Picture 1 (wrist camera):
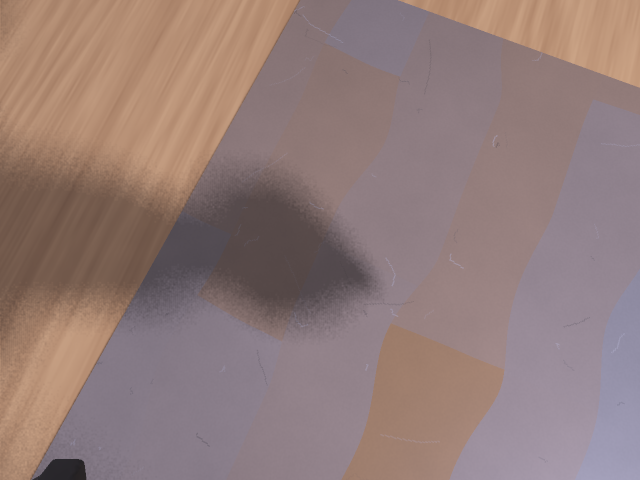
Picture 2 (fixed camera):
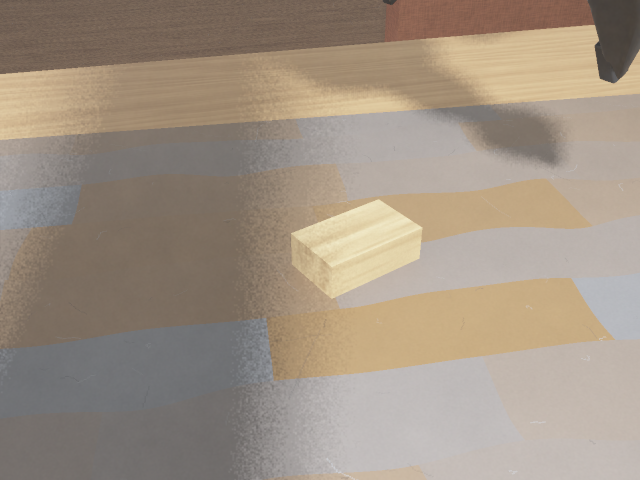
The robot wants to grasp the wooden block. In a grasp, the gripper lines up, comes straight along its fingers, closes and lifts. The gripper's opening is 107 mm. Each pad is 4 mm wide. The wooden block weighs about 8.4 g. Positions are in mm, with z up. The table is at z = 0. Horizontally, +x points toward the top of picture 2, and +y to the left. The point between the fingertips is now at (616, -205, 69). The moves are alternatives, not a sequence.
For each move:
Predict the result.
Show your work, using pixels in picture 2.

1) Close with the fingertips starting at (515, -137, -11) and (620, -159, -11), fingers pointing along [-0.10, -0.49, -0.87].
Open fingertips: (309, 373) and (358, 205)
Their height above the table: -11 mm
Way in: a finger hits the table at (337, 180).
Answer: A finger hits the table on the way in.

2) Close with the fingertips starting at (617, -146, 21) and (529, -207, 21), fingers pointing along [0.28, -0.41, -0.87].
Open fingertips: (332, 144) and (529, 267)
Their height above the table: 21 mm
Way in: clear.
Between the pads: nothing. They close 12 mm to the side of it.
Answer: The fingers miss it, and close on air.
